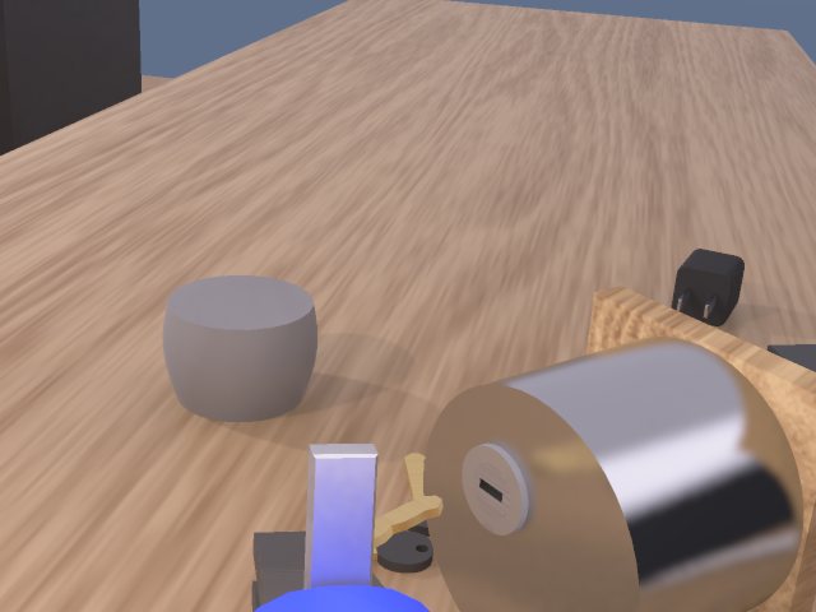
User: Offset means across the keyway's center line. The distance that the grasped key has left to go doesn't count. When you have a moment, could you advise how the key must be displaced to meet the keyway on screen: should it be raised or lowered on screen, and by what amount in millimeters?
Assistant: Lowered, 2 mm
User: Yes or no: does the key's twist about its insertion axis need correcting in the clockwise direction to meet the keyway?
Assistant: Yes
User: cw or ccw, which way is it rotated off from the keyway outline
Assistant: ccw
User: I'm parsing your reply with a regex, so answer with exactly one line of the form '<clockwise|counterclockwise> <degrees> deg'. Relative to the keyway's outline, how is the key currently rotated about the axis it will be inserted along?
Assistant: counterclockwise 9 deg
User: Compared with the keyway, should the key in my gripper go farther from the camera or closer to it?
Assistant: It should go closer to the camera.
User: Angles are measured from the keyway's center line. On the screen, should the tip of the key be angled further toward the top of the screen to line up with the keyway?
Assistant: No
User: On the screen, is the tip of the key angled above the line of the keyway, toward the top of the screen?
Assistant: Yes
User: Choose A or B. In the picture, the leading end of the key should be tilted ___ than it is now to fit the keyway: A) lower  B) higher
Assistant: A
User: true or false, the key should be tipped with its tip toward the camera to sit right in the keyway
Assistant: false
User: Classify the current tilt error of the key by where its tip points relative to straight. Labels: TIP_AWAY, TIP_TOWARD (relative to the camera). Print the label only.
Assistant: TIP_TOWARD
